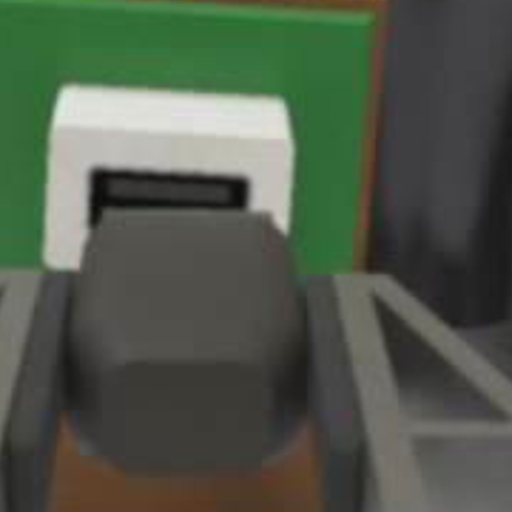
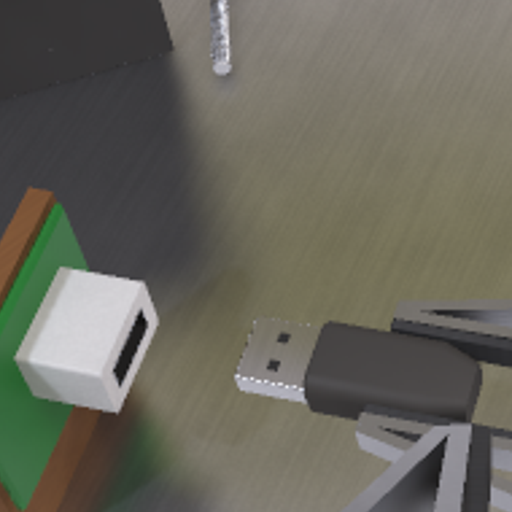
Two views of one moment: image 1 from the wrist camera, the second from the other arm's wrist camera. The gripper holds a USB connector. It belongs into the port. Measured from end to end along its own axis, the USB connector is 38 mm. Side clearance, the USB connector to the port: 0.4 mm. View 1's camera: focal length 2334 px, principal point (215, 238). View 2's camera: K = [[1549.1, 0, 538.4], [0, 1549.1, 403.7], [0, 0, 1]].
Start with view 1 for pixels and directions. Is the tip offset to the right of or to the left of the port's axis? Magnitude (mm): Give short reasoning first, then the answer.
Tip at (188, 239), port at (168, 204)
Gap along the axis ≈ 20.6 mm
Pushed straight in, it lands at (187, 165)
Its miss has a component of 19.3 px to the right
Scale that way ≈ 12.51 px/mm
Offset = 19.3 / 12.51 = 1.5 mm
Answer: Right, 1.5 mm
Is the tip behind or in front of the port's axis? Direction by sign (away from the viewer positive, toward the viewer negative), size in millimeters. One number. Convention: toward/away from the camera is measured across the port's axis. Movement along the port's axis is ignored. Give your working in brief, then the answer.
View 1: tip at (188, 239), port at (168, 204)
View 2: tip at (248, 352), port at (130, 347)
Let g be the gap along the axis, d the offset away from view 1's camera, and s the offset to the right in view 1
s ≈ 1.5 mm
In view 1 it looks 2.5 mm out along the axis: 0.27 g + 0.96 d - 0.01 s = 2.5
In view 2 it looks 18.3 mm out along the axis: 0.93 g + 0.34 d + 0.17 s = 18.3
Solving: g = 20.6 mm, d = -3.2 mm
Answer: -3.2
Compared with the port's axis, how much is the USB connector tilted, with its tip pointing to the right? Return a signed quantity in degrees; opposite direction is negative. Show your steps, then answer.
Tip at (188, 239)
30 mm back along its center line: (186, 372)
If it were straight, that would be at (189, 383)
The difference has a component of 2.9 px to the left
At about 16.97 px/mm, that's 2.9 / 16.97 = 0.2 mm
Its rear end leans asin(0.2 / 30) = 0° that way
Answer: 0
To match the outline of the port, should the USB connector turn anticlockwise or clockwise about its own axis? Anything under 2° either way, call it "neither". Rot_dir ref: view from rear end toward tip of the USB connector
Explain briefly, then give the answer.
Across its tip, its midline runs from (104, 238) to (272, 240)
Matched to the port, that would run from (104, 234) to (272, 244)
So it's rolled about 3° anticlockwise
Answer: Clockwise
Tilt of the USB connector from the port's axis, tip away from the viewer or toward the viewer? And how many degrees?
Away, 1°
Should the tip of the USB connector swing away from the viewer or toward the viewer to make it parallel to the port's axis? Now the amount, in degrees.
Toward, 1°
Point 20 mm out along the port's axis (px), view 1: (166, 278)
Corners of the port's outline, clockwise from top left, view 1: (90, 167), (249, 177), (245, 240), (86, 230)
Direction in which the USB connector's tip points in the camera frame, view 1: [-0.01, -0.26, 0.96]
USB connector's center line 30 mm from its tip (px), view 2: (425, 385)
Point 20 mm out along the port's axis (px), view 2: (245, 370)
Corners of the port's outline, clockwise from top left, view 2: (140, 307), (147, 326), (120, 387), (112, 370)
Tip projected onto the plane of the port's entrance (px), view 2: (128, 329)
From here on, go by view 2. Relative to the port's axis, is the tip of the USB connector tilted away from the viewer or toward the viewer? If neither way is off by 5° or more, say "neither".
neither
